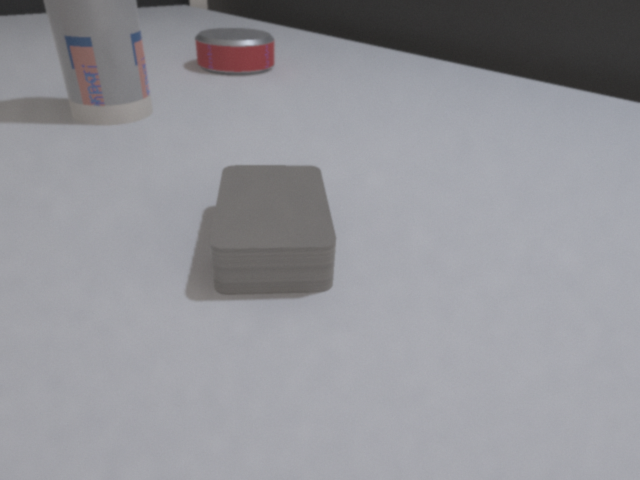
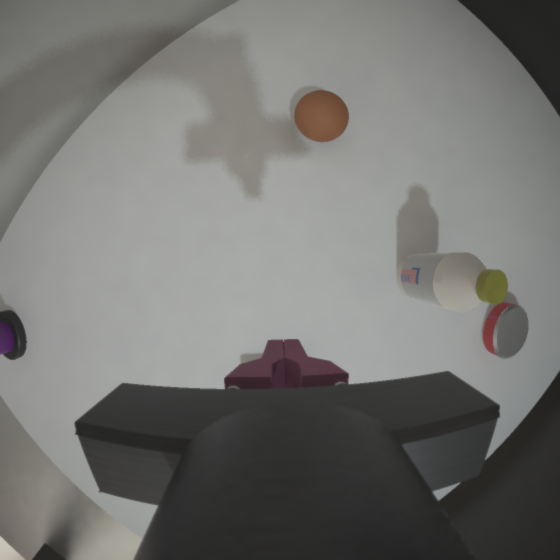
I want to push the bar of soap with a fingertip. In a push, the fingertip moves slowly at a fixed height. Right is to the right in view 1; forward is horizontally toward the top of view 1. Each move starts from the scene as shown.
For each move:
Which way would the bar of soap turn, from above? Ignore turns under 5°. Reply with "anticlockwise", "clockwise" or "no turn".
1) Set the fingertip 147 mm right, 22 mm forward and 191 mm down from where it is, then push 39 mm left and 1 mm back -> anticlockwise
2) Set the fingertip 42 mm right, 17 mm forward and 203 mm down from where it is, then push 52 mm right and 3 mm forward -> clockwise
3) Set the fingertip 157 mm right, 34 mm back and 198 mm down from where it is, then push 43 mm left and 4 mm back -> clockwise
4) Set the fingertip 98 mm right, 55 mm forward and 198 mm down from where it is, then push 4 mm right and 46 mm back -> no turn
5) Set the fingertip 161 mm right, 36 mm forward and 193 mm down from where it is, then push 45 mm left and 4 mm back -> anticlockwise
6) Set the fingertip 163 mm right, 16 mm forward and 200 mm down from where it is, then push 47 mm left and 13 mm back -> no turn
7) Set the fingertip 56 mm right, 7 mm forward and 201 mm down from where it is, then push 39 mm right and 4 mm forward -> clockwise
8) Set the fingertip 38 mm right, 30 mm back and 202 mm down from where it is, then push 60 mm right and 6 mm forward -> anticlockwise
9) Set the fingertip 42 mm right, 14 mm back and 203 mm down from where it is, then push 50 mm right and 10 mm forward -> no turn
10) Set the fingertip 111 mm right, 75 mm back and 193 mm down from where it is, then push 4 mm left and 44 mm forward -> no turn
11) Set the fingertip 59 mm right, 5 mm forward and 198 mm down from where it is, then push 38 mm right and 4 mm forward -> clockwise
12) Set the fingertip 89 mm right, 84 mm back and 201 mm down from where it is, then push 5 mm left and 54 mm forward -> clockwise
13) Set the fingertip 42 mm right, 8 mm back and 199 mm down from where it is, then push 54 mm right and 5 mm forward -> no turn
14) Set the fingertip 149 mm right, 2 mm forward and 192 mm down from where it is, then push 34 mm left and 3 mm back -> no turn
